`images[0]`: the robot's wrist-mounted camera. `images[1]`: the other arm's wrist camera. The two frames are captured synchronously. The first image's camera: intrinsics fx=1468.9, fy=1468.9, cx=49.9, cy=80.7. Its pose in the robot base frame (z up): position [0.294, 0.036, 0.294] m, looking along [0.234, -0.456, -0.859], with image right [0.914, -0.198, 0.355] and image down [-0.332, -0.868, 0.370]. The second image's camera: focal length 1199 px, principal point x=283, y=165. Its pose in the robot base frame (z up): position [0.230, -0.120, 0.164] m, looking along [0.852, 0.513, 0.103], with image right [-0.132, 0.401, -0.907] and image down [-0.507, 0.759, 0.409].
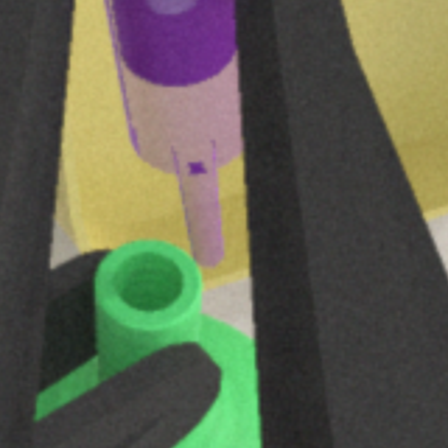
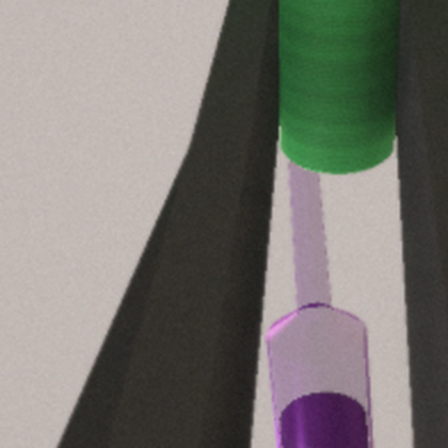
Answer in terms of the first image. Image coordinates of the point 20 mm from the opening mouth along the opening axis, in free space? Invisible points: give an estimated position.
x=150, y=169

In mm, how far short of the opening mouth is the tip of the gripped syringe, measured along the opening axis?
5.1 mm

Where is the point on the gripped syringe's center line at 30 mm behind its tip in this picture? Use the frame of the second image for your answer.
x=321, y=395

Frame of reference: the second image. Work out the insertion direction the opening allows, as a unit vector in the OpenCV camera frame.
[-0.01, -0.86, -0.51]

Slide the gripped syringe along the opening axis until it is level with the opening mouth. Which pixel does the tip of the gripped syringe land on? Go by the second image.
x=303, y=122

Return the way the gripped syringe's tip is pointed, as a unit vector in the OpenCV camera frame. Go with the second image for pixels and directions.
[-0.08, -0.90, -0.43]

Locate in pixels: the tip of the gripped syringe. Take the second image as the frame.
x=303, y=164

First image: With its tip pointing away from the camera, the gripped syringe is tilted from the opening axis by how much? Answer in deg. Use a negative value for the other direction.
0

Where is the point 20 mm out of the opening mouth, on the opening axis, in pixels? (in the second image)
x=334, y=305

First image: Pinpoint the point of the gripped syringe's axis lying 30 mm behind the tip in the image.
x=182, y=67

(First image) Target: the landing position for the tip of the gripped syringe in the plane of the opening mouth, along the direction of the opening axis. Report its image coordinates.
x=206, y=281

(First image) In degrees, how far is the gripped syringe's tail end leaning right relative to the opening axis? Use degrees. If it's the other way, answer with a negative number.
-7

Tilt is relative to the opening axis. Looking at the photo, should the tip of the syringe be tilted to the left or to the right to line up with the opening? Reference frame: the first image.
To the left.

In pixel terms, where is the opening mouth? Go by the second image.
x=337, y=146

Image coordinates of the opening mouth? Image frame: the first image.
x=148, y=281

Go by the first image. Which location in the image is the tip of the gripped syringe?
x=208, y=255
